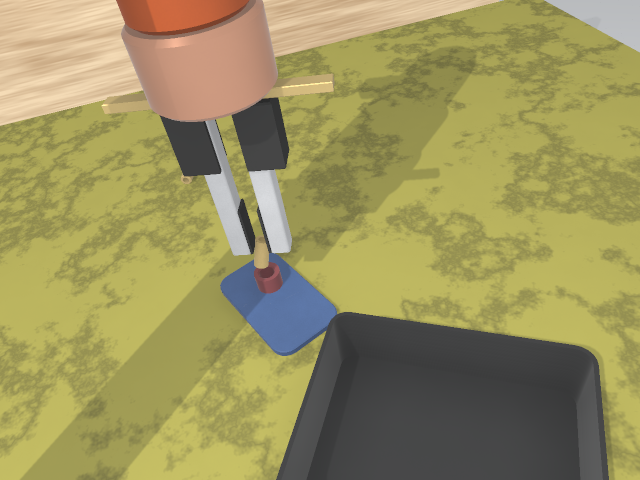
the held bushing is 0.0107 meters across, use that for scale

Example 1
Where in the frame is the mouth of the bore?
(266, 271)
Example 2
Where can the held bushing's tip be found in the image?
(261, 264)
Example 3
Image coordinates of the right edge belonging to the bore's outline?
(273, 269)
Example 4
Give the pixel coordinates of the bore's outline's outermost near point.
(268, 276)
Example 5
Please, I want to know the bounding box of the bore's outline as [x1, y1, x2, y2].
[259, 266, 274, 277]
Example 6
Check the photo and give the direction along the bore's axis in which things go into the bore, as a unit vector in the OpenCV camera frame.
[0.14, 0.72, 0.68]
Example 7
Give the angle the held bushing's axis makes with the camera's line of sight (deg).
53.2 degrees
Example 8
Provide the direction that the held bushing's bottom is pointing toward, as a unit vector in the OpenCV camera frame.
[-0.11, 0.83, 0.55]
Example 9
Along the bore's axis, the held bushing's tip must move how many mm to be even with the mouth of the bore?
6.0 mm
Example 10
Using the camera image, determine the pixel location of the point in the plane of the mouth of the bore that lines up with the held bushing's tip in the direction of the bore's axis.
(262, 269)
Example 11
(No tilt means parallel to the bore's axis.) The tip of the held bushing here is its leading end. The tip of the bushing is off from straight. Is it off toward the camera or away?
toward
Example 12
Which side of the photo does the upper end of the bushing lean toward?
The right.
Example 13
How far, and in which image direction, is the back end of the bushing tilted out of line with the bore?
16.8° to the right
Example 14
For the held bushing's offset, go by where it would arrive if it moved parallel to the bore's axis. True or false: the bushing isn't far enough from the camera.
False
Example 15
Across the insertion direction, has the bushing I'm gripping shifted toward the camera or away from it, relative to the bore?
It has shifted away from the camera.
